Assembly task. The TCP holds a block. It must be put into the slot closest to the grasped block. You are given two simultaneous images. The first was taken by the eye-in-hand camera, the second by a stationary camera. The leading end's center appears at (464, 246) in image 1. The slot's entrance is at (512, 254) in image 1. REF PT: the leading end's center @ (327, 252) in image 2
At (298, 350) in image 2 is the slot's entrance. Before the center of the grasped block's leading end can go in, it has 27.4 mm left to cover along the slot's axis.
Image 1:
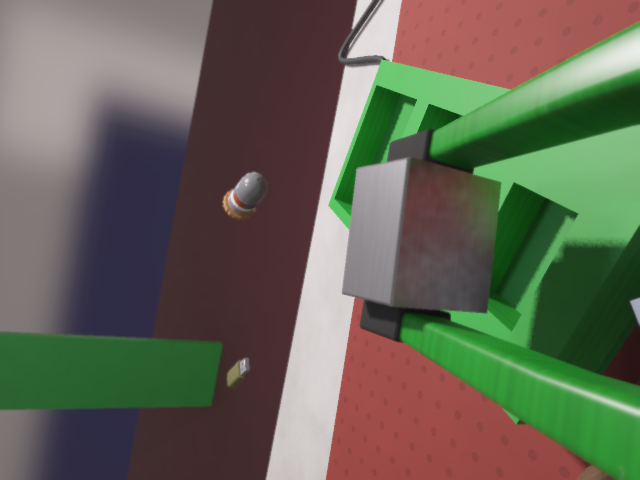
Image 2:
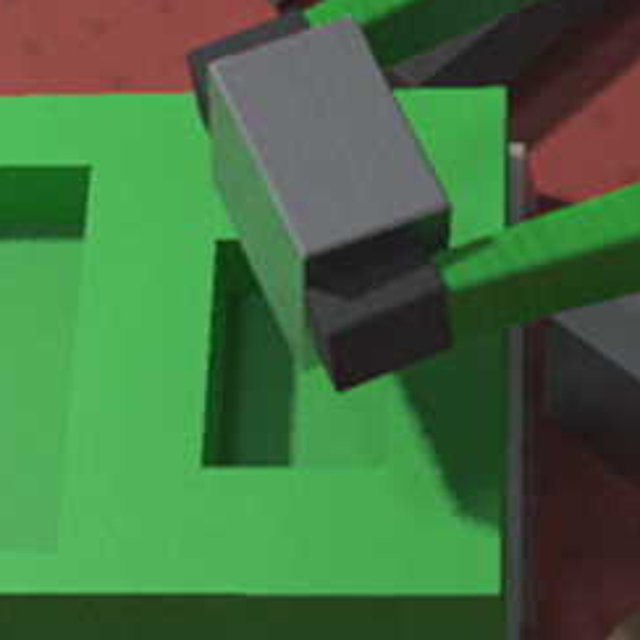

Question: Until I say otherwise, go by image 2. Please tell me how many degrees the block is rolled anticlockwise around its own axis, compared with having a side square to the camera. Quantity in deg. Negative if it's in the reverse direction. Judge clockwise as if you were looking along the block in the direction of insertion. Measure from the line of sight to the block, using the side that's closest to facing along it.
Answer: 24

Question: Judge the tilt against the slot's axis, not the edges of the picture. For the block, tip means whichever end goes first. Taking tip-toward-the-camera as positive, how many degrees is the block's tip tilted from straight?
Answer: -2 degrees

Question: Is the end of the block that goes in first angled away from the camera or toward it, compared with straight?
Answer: away

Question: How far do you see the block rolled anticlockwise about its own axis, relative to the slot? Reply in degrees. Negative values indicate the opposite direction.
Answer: 25

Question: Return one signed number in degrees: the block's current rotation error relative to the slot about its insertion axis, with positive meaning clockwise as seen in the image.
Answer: -25

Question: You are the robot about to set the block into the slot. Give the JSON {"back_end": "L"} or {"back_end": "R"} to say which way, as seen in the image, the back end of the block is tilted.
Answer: {"back_end": "R"}

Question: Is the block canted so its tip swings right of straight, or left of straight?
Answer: Left
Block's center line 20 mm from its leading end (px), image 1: (413, 237)
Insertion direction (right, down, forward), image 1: [0.90, 0.18, 0.40]
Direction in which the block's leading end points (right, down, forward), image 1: [0.87, 0.13, 0.48]
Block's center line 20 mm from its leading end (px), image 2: (327, 184)
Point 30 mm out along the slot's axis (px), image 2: (280, 250)
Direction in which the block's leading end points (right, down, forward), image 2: [0.04, 0.61, 0.79]
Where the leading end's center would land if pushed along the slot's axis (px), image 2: (342, 343)
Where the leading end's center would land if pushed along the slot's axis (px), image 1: (528, 260)
